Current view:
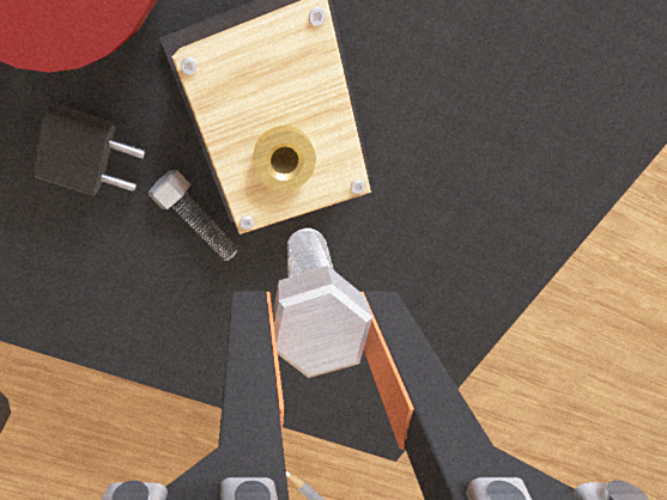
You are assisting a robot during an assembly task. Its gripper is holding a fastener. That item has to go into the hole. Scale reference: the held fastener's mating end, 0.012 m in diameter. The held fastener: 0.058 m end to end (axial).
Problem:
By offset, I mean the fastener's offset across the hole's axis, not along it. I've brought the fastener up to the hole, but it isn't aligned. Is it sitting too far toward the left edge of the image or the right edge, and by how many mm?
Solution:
The left edge, 1 mm
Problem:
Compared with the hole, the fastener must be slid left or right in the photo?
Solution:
Right
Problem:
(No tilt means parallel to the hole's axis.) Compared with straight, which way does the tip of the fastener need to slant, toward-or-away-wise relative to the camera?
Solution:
Toward the camera
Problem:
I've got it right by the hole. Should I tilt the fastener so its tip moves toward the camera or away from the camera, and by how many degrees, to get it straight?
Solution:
Tip toward the camera, 10°
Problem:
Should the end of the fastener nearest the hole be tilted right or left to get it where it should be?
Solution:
left
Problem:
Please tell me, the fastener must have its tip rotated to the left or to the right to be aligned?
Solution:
To the left.
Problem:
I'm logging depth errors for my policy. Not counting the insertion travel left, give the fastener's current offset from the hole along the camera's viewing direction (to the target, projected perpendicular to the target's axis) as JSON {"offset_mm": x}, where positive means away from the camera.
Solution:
{"offset_mm": 3}
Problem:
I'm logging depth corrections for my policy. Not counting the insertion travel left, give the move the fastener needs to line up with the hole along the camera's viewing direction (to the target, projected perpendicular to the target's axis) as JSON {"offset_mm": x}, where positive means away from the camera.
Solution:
{"offset_mm": -3}
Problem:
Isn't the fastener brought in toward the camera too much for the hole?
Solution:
No
